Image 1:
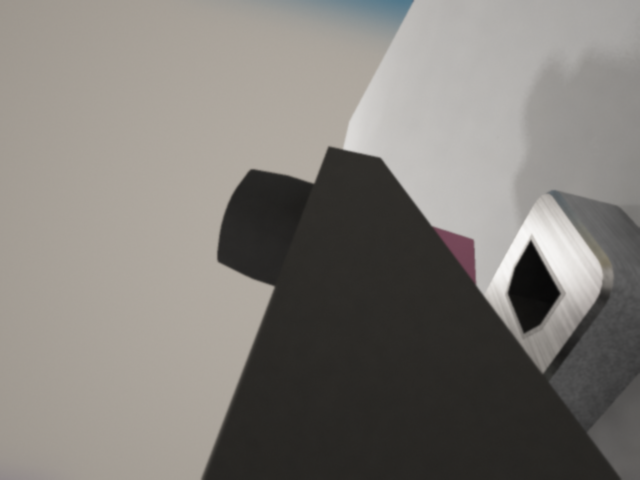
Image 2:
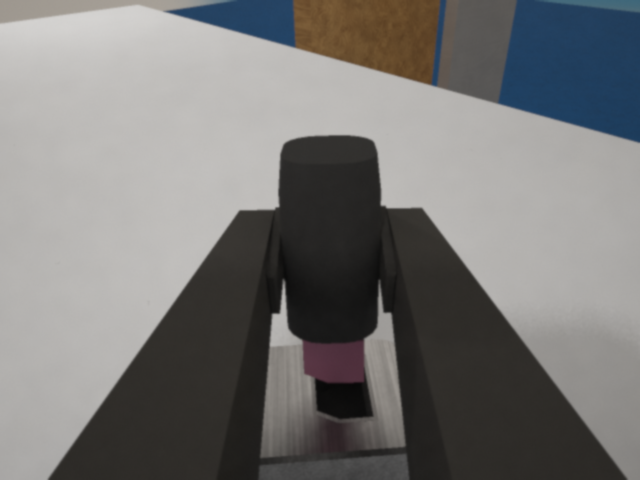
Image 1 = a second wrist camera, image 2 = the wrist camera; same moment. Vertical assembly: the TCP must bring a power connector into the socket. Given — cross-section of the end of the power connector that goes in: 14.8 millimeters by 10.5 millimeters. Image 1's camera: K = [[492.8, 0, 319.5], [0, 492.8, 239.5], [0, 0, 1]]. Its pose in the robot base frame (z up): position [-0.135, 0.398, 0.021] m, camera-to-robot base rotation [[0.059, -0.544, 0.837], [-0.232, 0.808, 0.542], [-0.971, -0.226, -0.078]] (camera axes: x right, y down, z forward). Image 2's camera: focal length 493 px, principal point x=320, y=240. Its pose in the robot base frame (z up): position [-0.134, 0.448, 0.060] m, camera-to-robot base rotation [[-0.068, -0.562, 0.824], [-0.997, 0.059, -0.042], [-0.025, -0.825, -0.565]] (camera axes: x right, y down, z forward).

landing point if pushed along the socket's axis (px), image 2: x=333, y=395
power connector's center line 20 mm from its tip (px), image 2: x=331, y=261
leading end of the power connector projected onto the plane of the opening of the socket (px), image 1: x=528, y=304
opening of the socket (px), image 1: x=529, y=289

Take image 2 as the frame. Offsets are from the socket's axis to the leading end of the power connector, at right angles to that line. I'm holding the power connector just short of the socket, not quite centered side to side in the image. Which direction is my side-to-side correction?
Rightward.
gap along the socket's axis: 11.4 mm
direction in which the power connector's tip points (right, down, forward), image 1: [0.95, 0.31, -0.05]
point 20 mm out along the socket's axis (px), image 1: x=415, y=262
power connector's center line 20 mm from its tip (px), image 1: x=347, y=251
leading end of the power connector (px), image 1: x=463, y=289
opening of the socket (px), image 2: x=341, y=387

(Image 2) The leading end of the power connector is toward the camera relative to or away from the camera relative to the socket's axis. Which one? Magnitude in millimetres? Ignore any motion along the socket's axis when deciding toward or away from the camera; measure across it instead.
2.0 mm toward

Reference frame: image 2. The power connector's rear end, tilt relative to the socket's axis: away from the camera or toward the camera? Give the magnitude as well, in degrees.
8.6° away
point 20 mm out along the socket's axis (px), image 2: x=341, y=314
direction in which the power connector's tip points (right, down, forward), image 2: [0.03, 0.90, 0.43]
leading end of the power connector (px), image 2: x=333, y=355

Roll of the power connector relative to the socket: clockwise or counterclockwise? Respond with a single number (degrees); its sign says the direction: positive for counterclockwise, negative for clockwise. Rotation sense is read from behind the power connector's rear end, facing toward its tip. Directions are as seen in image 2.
-4.6

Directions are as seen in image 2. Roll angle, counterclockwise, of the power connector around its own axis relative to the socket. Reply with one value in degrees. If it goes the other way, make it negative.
-4.6

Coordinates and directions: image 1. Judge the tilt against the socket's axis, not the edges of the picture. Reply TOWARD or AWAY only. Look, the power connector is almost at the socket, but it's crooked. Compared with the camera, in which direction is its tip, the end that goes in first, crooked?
TOWARD

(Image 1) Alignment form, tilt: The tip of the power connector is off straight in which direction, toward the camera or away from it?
The tip is off straight by 7.0° toward the camera.
